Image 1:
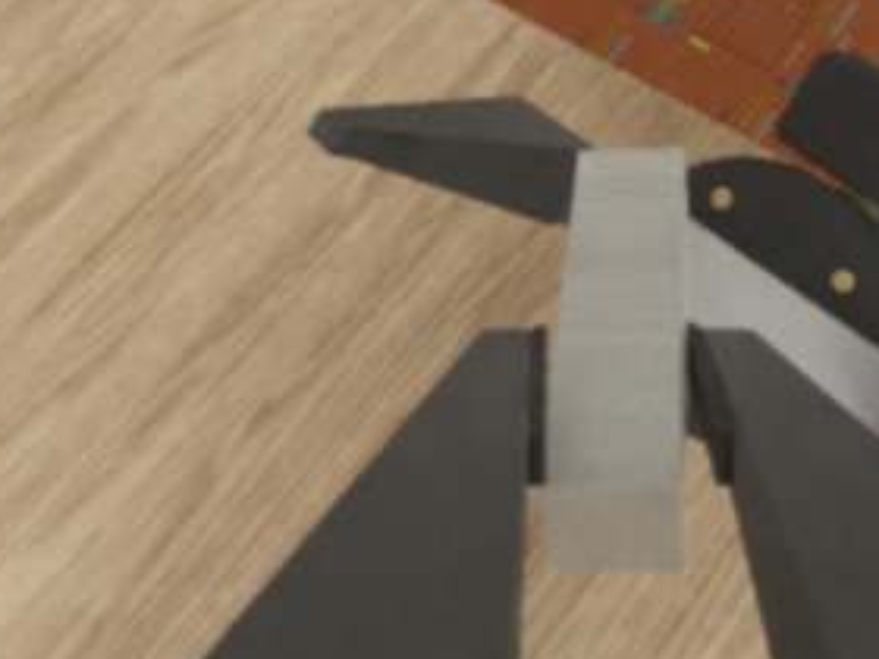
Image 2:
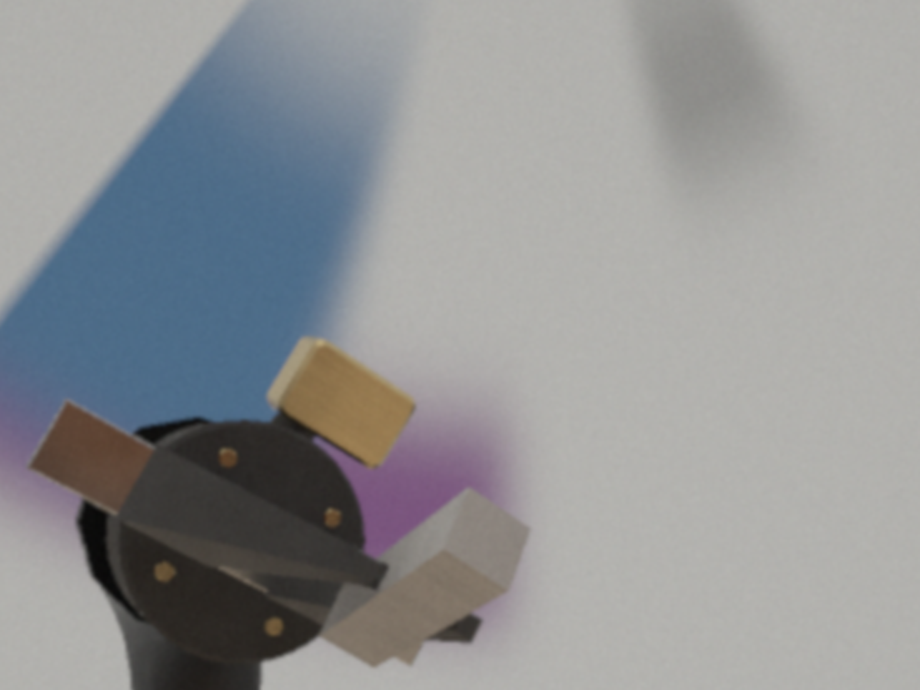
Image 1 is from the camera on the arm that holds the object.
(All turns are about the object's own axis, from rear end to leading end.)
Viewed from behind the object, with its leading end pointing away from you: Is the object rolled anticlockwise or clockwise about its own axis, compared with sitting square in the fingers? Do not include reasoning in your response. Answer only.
anticlockwise
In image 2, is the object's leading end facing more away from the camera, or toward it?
toward
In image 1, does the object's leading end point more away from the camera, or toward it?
away
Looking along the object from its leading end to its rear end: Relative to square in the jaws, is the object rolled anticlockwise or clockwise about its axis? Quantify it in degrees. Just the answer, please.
clockwise, 6°
